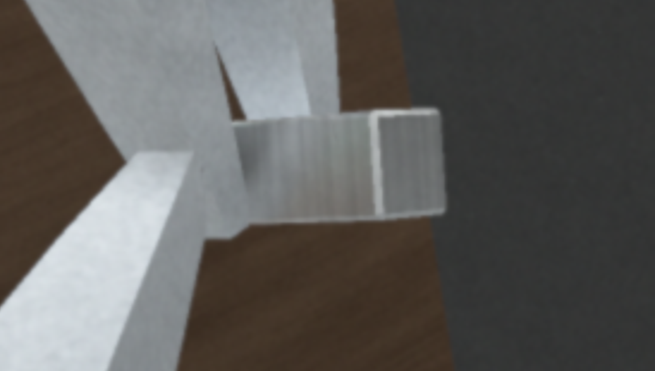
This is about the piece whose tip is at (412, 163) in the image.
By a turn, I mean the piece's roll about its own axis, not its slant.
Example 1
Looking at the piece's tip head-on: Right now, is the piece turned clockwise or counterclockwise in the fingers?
Clockwise

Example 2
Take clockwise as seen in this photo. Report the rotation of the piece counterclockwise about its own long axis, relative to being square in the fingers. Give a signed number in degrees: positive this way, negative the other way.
-21

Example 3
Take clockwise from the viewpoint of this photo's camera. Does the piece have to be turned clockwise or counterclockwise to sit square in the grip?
Counterclockwise
